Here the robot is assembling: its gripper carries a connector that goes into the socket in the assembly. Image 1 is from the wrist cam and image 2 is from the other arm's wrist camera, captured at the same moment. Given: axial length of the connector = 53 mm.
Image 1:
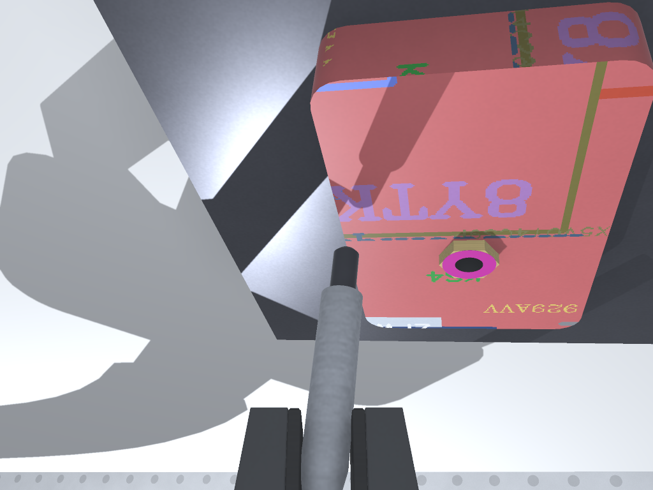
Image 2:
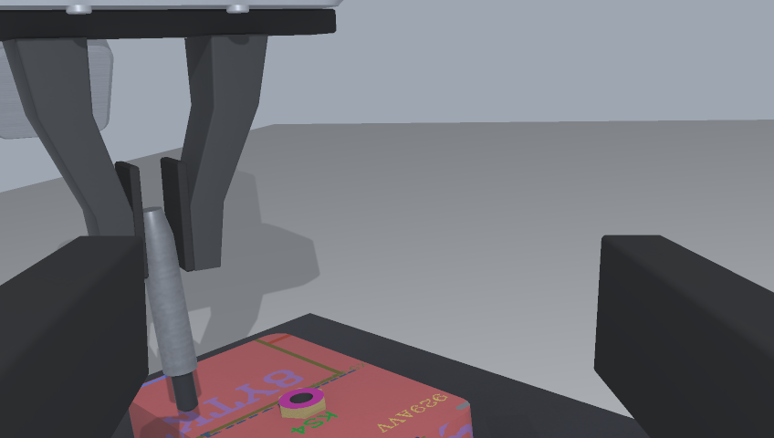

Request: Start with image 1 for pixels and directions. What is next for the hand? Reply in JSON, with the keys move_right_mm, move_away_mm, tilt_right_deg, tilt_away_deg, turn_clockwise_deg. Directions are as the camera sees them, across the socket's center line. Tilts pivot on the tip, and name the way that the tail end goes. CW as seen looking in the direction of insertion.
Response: {"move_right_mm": 26.9, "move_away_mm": 10.4, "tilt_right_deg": 1, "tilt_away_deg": 0, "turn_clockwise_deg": 0}
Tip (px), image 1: [346, 251]
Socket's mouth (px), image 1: [469, 264]
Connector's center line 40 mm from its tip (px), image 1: [327, 436]
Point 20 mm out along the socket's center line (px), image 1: [471, 345]
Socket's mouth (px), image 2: [301, 398]
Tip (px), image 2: [188, 408]
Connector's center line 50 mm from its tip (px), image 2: [151, 220]
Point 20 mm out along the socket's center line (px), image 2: [290, 327]
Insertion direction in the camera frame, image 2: [0.11, 0.96, 0.24]
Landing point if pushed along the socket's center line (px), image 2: [190, 422]
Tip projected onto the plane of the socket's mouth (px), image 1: [348, 235]
